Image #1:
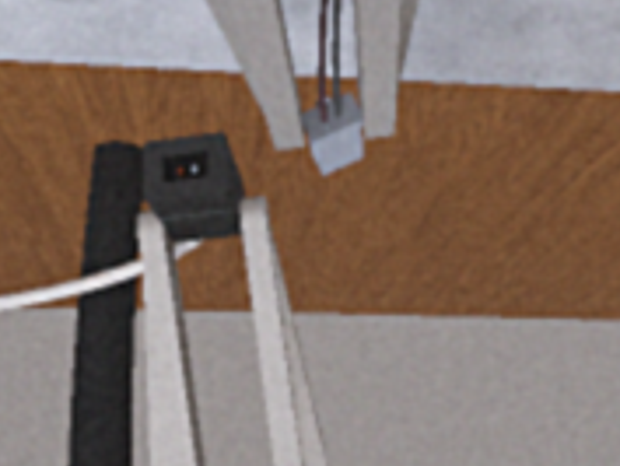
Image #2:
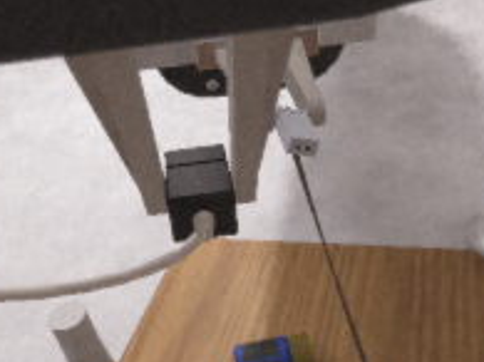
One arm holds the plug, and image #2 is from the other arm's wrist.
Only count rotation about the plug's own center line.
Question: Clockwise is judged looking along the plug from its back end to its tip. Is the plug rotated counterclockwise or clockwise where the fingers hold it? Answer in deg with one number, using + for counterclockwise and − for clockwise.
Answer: 18
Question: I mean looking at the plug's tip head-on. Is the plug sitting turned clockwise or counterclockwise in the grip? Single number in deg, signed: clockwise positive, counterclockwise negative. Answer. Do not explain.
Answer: 18
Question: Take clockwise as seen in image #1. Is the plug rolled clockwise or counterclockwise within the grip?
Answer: counterclockwise
